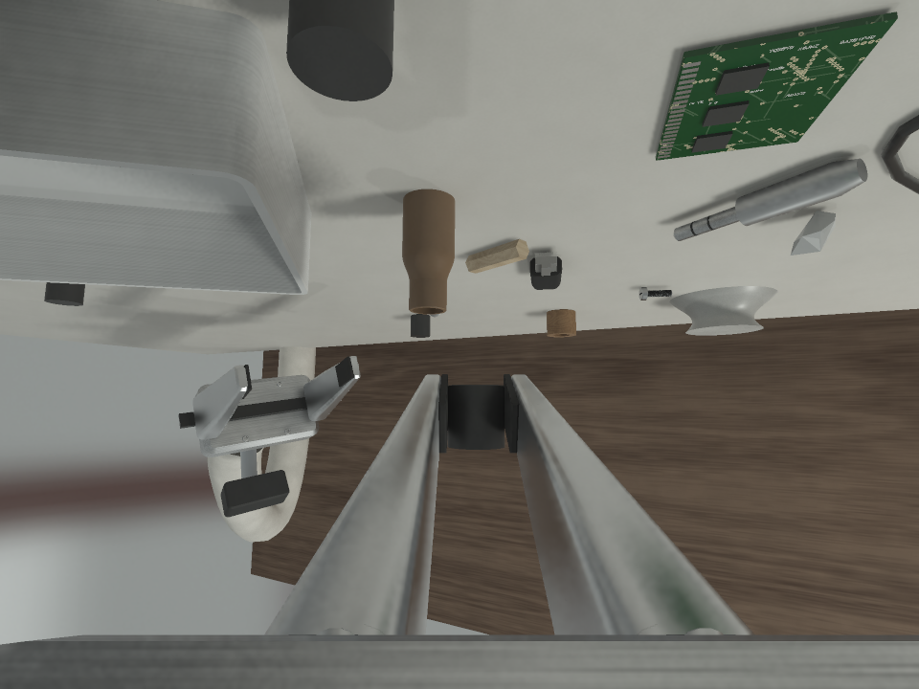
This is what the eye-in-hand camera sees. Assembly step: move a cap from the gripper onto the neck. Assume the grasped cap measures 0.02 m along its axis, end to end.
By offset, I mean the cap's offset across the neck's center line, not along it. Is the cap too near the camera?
Yes
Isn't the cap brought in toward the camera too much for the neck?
Yes
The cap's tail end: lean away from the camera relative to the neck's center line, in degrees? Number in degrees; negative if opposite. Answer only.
0
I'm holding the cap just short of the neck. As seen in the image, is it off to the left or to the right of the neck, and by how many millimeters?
To the right, 17.8 mm
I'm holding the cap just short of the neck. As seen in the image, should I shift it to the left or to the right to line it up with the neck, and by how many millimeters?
To the left, 17.8 mm
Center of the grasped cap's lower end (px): (476,385)
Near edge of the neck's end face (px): (426,307)
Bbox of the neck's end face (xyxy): [408, 307, 446, 314]
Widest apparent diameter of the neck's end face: 38 px
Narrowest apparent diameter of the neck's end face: 7 px
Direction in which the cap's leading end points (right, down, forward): [0.00, -0.99, 0.12]
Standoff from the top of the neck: 0.0304 m
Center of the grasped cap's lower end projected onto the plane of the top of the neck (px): (476,297)
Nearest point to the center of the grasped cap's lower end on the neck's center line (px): (426,387)
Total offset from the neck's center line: 0.0305 m
